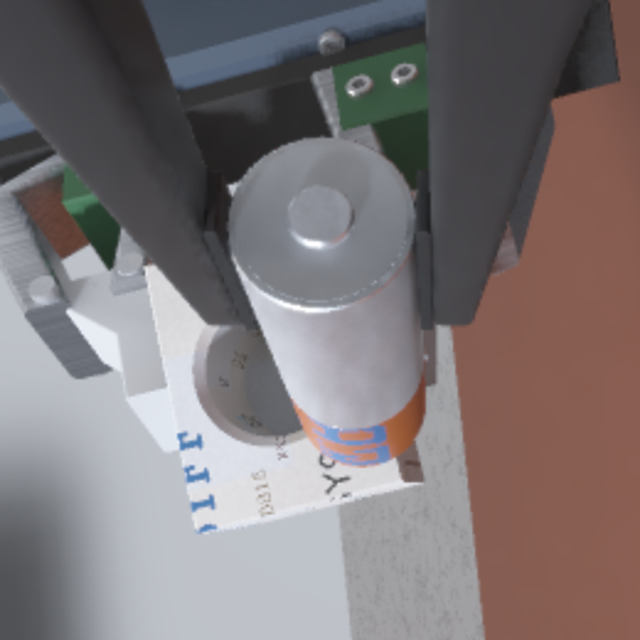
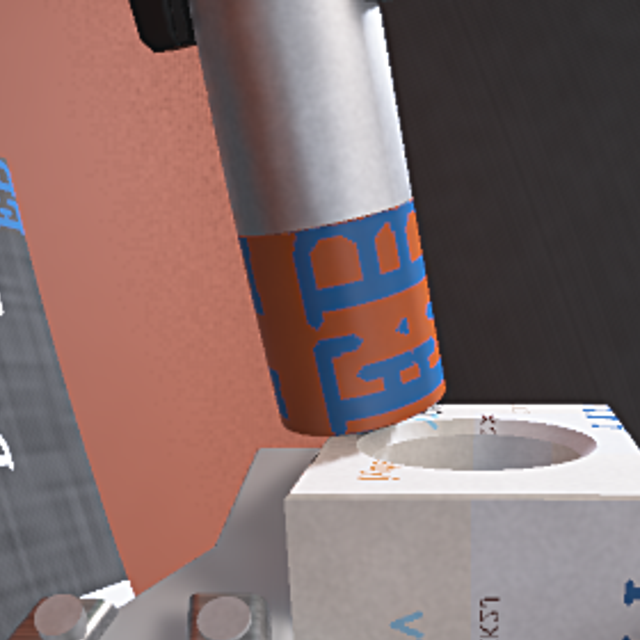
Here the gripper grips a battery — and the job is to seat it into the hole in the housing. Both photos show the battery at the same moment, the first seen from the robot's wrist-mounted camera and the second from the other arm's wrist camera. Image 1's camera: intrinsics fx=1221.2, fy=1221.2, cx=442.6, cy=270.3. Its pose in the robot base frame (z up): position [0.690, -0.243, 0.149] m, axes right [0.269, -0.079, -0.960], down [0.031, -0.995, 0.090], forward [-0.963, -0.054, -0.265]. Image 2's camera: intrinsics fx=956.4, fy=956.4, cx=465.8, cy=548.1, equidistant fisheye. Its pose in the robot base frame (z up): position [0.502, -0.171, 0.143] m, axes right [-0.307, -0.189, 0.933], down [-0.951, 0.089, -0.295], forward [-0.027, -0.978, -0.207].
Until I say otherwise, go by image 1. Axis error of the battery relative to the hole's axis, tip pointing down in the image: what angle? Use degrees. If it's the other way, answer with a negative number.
12
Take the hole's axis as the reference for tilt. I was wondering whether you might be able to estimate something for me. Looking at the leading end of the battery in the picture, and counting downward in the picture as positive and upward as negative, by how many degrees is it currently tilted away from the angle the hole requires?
+12°
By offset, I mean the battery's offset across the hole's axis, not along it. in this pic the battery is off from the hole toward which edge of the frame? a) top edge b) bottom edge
b
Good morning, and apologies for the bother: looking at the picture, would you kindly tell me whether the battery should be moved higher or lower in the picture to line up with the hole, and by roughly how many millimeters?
Higher, by 6 mm
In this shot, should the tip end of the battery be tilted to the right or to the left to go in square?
It should be tilted to the right.
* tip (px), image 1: (363,405)
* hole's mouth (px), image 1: (270,365)
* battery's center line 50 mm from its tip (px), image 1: (334,278)
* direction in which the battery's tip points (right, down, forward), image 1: [0.00, 0.37, 0.93]
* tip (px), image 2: (363,404)
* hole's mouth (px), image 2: (476,441)
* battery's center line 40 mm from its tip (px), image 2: (290,38)
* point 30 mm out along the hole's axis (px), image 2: (477,136)
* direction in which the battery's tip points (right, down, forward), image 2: [0.15, 0.86, 0.48]
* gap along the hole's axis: 2 mm
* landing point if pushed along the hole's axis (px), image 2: (363,423)
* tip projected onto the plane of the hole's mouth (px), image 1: (365,406)
